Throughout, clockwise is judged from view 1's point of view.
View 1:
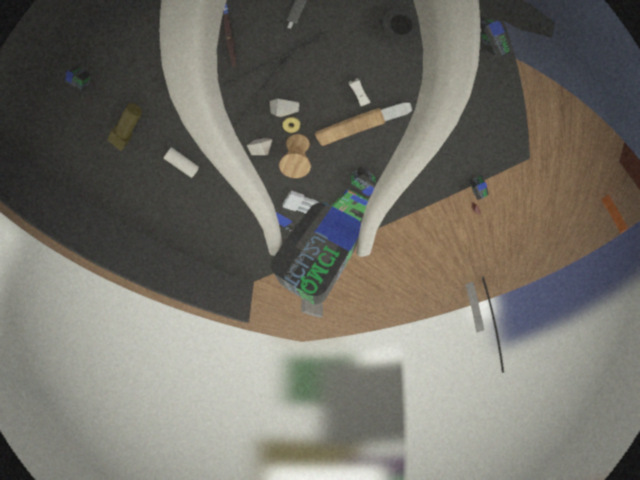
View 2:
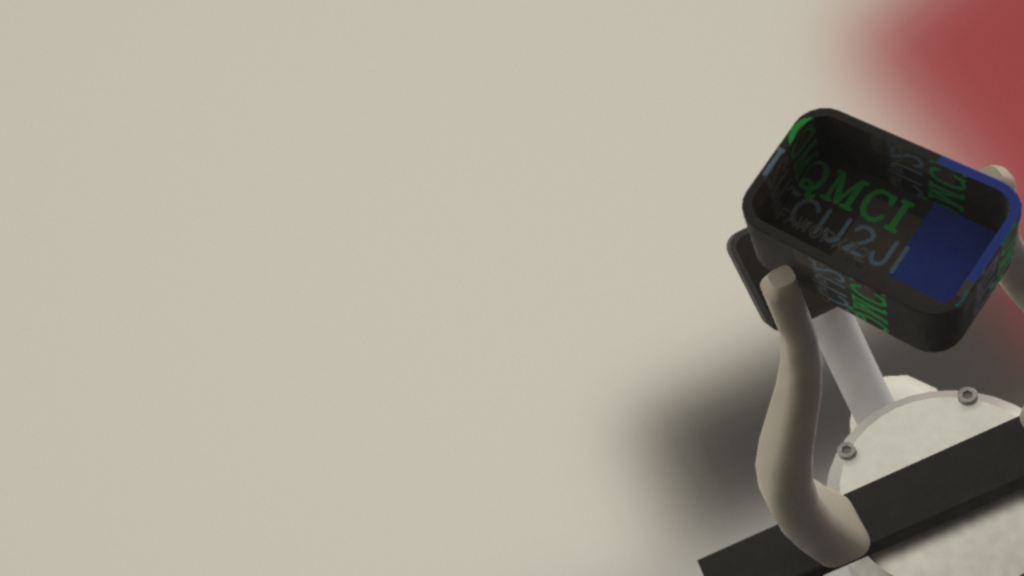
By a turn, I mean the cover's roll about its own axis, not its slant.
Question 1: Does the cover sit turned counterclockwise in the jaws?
No
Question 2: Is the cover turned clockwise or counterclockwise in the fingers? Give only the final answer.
Clockwise
